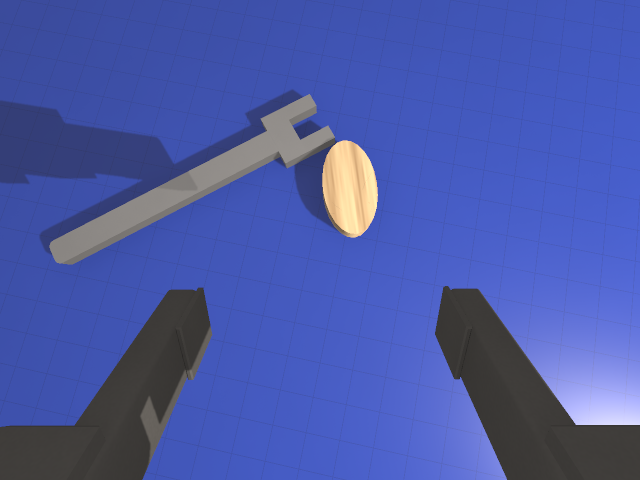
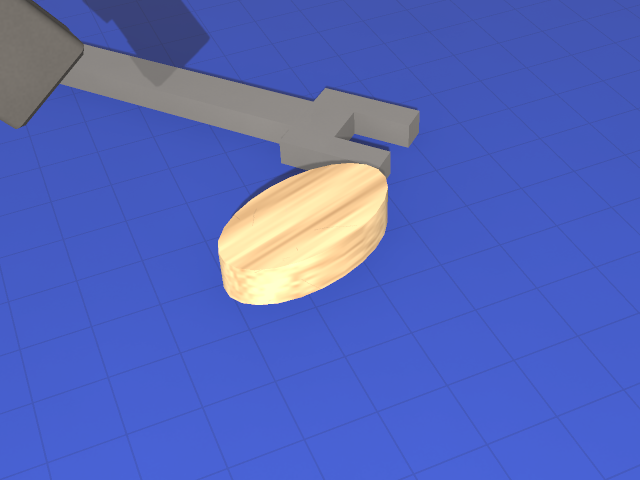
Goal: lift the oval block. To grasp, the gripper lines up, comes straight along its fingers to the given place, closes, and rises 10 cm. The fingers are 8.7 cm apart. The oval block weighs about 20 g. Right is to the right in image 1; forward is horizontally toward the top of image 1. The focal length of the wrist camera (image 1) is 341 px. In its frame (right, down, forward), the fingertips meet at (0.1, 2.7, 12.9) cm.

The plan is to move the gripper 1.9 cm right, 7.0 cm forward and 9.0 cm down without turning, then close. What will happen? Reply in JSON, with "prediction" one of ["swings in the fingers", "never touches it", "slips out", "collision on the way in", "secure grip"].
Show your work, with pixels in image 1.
Open fingertips: (286, 196) and (417, 195)
Their height above the table: 2.7 cm
Way in: clear.
Between the pads: nothing. They close 0.5 cm short of it.
Answer: {"prediction": "never touches it"}
